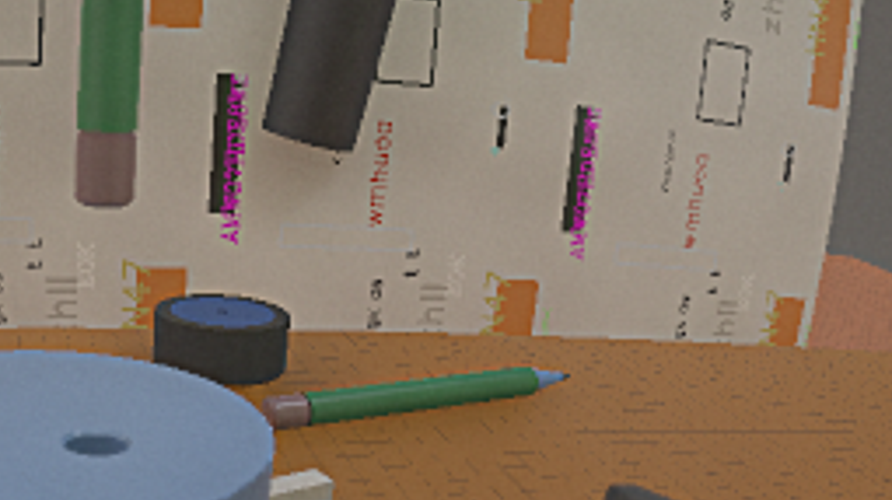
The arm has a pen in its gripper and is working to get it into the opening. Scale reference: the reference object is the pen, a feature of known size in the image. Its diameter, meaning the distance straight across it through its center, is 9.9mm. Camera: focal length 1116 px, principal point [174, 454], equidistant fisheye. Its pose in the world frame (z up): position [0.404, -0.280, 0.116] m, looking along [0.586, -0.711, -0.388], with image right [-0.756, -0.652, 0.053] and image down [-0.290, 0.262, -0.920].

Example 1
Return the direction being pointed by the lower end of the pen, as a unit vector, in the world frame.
[0.00, 0.00, -1.00]
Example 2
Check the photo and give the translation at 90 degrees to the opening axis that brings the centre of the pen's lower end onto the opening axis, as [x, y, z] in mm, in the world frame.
[0.0, 0.0, 0.0]
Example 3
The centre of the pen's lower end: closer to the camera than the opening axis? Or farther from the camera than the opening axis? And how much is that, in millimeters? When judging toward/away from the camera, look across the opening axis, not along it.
0 mm
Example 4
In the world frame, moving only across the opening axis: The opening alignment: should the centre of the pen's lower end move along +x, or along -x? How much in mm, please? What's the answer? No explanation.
0 mm
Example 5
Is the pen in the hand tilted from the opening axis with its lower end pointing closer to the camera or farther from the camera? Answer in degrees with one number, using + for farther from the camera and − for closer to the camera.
0
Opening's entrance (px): [96, 441]
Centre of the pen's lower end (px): [104, 203]
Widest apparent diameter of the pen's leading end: 48 px
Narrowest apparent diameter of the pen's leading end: 8 px
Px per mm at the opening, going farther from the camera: 2.2
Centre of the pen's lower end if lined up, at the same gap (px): [104, 203]
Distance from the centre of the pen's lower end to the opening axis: 0 mm
